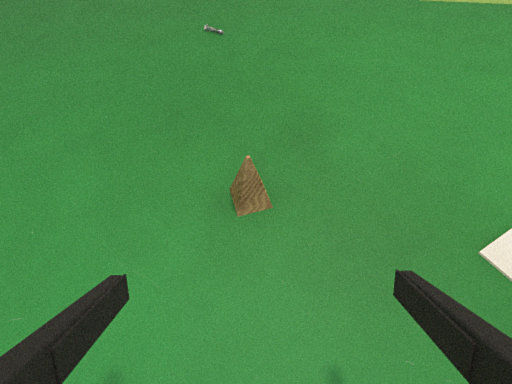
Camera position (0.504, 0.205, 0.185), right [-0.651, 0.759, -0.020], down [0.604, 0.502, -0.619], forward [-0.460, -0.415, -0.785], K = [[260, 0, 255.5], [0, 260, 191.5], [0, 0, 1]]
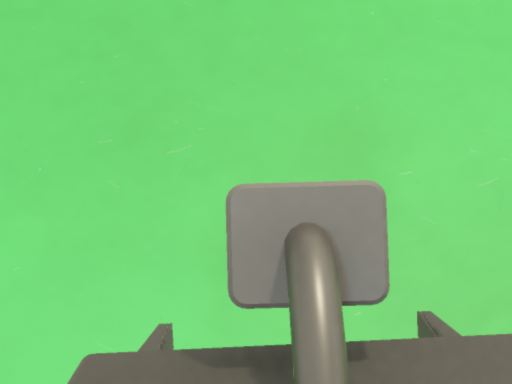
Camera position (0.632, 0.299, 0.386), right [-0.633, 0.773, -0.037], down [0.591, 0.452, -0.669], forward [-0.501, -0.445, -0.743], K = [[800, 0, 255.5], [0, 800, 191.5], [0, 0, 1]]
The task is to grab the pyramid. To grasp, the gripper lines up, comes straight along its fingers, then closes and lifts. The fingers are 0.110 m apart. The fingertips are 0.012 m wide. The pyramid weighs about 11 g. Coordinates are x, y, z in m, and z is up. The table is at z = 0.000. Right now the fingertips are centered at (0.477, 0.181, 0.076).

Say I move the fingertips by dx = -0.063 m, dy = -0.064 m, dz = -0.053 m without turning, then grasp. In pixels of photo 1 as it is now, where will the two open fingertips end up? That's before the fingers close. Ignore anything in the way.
(180, 193) and (320, 191)

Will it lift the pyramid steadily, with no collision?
No.

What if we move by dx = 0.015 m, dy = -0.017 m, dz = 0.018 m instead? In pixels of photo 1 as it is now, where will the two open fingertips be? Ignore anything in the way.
(46, 270) and (352, 265)

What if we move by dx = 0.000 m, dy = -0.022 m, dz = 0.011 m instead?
(88, 243) and (352, 238)
